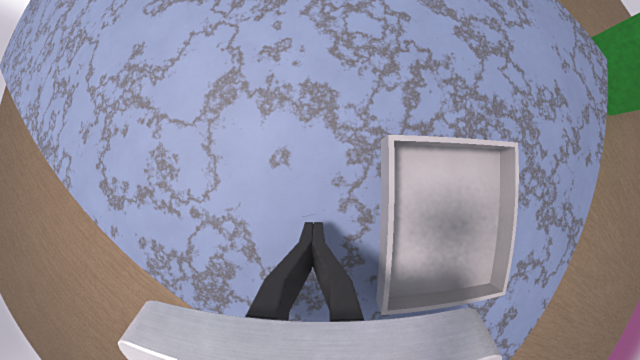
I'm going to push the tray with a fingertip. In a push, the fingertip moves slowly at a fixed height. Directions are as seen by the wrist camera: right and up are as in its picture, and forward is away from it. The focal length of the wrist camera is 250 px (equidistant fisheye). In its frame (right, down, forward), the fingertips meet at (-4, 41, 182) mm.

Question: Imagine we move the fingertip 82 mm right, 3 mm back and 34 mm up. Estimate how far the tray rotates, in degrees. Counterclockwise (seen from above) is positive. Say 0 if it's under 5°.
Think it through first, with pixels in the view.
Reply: The push goes from (314, 235) to (423, 188).
In the view, it goes mostly right.
The center of mass is at (451, 223). Projected to the push's height, it's at (455, 225).
The push's line passes above the center of mass.
Pushing right, above the center of mass, turns it clockwise.
Answer: -13
